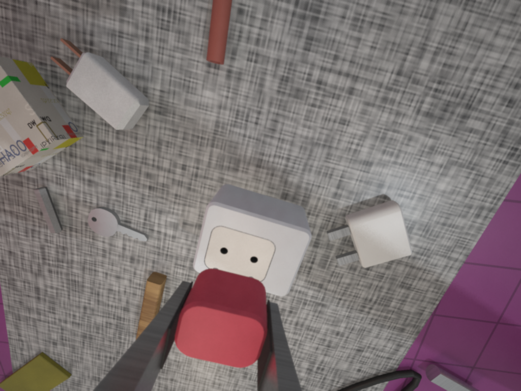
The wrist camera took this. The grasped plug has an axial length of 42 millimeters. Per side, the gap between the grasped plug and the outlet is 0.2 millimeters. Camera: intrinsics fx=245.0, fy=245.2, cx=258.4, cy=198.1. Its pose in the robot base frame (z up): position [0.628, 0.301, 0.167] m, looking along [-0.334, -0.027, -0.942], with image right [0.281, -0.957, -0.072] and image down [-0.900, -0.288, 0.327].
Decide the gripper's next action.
Tilt the grasped plug's back end 2° left and 6° away from the camera, pivoting on its tip. Shift the grasped plug 0.9 mm away from the camera. Then guide it straight in.
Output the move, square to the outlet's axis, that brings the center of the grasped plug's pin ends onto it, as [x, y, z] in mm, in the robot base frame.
[-0.9, -0.4, 0.0]
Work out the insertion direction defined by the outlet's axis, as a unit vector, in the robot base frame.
[0.00, 0.00, -1.00]
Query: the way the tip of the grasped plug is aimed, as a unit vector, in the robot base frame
[-0.11, 0.03, -0.99]
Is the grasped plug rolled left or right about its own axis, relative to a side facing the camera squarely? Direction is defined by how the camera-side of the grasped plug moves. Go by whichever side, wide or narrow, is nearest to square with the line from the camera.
right
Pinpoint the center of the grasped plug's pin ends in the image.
(233, 275)
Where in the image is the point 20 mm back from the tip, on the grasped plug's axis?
(228, 299)
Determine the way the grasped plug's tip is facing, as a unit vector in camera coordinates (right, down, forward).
[0.01, -0.23, 0.97]
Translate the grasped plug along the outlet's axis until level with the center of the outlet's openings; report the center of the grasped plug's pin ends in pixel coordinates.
(238, 253)
